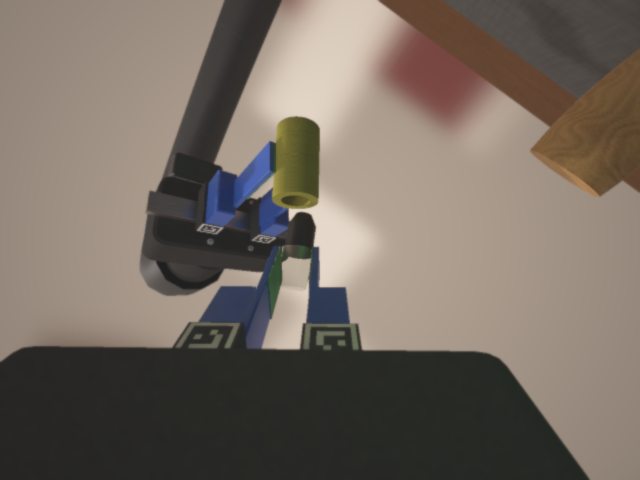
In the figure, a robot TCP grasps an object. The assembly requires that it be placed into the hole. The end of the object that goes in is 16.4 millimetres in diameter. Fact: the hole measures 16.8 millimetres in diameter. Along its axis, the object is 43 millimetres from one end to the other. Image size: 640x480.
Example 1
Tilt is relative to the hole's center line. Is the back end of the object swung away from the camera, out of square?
No
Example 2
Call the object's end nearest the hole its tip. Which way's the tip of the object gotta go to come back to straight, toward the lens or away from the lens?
Toward
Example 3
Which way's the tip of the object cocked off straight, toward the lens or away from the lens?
Away
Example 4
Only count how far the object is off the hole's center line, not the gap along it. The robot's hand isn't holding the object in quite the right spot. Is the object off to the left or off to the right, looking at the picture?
It's off to the right.
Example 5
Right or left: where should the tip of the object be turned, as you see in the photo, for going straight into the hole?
left
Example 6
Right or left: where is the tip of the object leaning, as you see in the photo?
right
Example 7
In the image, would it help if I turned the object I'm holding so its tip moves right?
No
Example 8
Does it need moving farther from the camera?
No.
